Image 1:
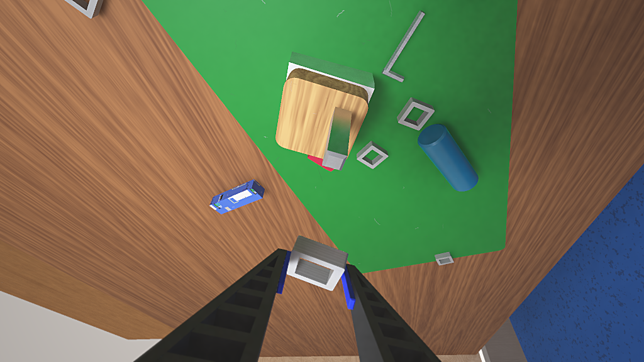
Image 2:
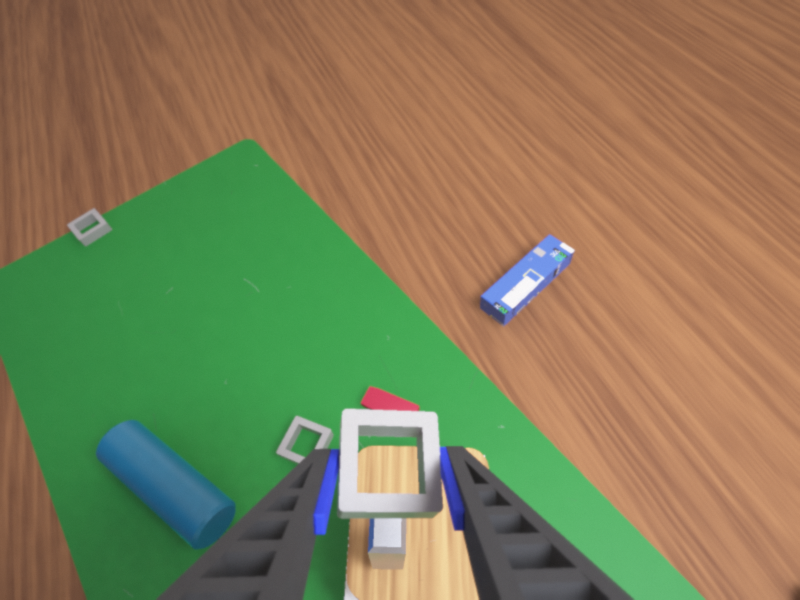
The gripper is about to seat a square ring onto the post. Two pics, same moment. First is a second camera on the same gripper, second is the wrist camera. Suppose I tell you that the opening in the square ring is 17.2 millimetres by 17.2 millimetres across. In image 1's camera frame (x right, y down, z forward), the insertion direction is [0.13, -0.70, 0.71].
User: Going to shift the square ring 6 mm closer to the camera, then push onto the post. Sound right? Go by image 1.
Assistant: Not yet. Tilt the square ring's back end 9° right, pivoting on its leading end. Roll it 3° clockwise, as seen from its back end. Then make that move, and slide it straight on.
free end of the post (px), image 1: (334, 162)
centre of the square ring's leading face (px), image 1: (318, 256)
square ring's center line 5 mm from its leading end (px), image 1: (315, 265)
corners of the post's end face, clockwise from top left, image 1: (328, 155), (343, 159), (339, 169), (325, 166)
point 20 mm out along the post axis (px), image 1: (331, 183)
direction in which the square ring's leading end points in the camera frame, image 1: [0.27, -0.66, 0.70]
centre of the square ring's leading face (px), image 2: (386, 467)
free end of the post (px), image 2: (387, 531)
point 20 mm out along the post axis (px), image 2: (387, 522)
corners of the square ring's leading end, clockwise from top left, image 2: (340, 420), (430, 423), (435, 518), (336, 518)
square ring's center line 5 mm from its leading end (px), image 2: (389, 462)
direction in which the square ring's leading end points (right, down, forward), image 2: [-0.16, 0.54, 0.83]
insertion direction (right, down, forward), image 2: [-0.01, 0.54, 0.84]
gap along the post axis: 68 mm
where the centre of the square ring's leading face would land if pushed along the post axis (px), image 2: (387, 515)
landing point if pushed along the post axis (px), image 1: (331, 168)
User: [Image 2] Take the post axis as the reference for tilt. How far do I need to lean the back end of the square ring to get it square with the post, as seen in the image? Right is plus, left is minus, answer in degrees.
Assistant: -9°
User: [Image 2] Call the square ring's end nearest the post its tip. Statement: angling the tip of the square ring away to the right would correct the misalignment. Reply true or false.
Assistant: true
